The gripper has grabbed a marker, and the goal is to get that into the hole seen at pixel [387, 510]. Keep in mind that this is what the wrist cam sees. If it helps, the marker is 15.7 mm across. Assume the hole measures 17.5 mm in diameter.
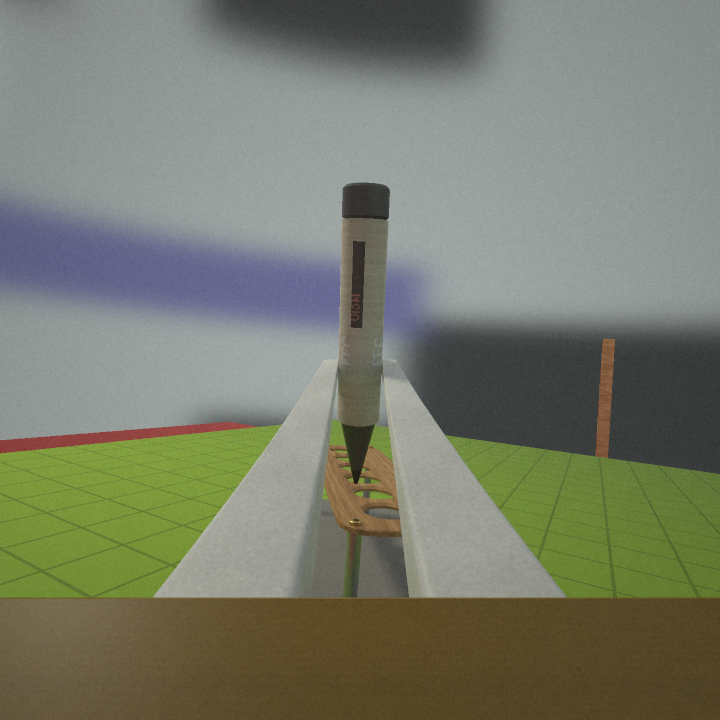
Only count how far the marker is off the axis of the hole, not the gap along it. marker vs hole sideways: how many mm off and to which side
12.7 mm, left

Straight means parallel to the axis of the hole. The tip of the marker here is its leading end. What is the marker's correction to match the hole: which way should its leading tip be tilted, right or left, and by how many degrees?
Left, 2 degrees

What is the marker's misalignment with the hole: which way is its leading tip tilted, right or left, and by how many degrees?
Right, 2 degrees

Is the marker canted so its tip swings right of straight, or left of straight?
Right

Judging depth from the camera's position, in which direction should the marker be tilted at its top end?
Away from the camera's position

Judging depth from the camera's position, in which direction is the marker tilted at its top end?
Toward the camera's position

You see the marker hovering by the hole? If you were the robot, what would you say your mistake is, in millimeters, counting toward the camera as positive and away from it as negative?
-3.7 mm
